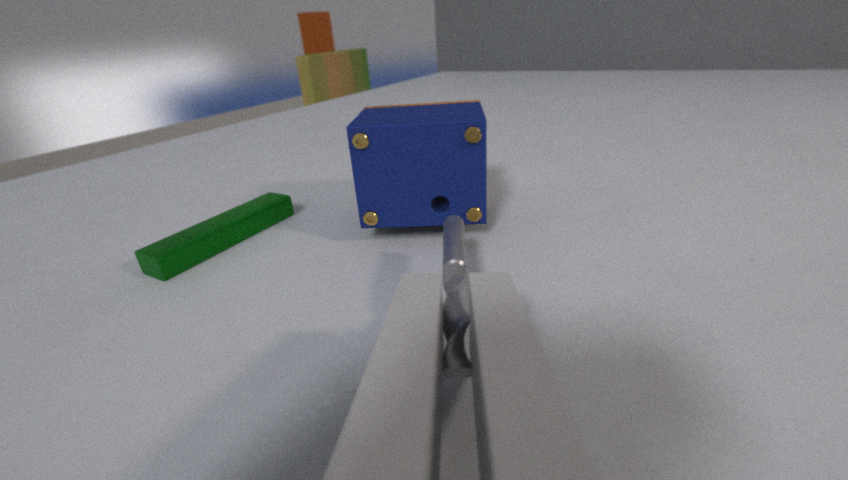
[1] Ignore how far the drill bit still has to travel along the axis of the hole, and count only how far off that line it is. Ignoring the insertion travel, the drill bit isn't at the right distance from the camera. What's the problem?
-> It's too close to the camera.

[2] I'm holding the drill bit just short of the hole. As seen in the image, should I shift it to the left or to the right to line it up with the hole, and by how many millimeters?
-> To the left, 6 mm

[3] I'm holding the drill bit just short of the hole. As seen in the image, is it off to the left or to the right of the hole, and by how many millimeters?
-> To the right, 6 mm
